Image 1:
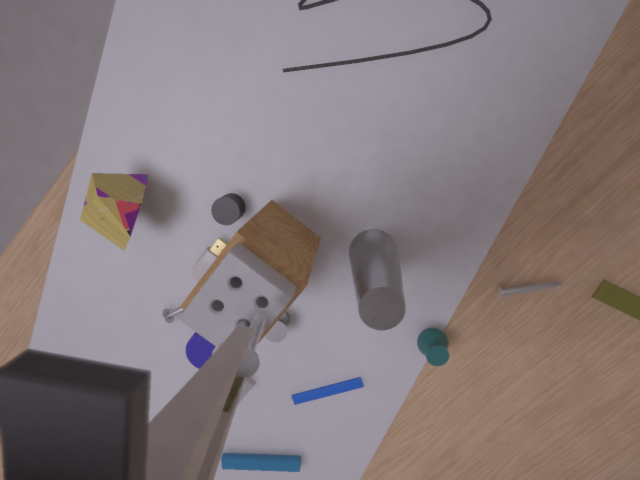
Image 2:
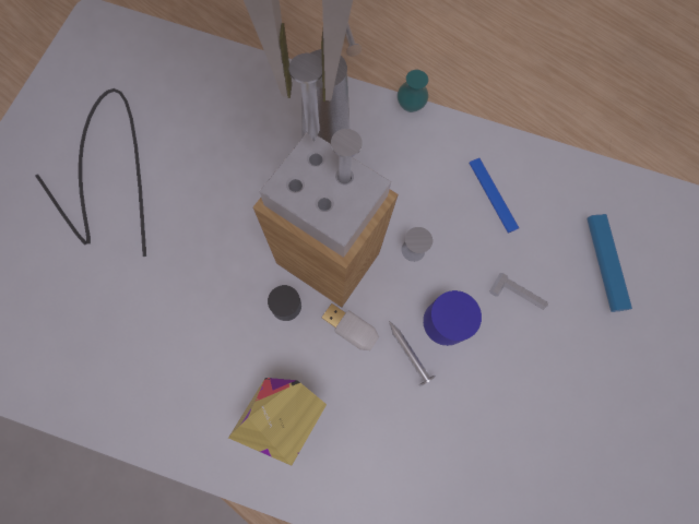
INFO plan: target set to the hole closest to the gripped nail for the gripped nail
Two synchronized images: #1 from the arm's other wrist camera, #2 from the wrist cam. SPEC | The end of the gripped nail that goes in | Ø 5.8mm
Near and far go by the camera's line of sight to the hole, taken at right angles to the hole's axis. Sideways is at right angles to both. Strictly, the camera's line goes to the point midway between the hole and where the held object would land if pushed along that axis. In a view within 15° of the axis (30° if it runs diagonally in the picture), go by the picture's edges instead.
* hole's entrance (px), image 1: [261, 303]
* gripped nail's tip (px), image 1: [262, 312]
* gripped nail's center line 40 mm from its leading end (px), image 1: [245, 354]
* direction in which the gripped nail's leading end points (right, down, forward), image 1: [0.03, -0.24, 0.97]
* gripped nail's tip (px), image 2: [314, 140]
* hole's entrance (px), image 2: [315, 158]
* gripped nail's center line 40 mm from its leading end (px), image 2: [307, 79]
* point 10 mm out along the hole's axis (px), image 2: [315, 147]
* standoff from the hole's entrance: 11 mm
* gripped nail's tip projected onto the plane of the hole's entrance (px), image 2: [315, 153]
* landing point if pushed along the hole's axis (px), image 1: [267, 302]
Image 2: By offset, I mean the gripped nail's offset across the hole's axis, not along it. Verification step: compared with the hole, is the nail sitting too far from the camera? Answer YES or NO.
YES
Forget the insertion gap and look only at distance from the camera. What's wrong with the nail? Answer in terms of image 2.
Too far from the camera.
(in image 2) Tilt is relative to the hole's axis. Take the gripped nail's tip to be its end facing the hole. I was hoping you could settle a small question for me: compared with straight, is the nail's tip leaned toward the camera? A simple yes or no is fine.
Yes
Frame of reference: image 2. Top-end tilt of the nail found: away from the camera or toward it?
The top end is tilted 3° away from the camera.
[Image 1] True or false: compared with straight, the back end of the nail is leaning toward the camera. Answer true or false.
true
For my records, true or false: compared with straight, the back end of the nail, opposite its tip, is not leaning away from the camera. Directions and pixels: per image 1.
True
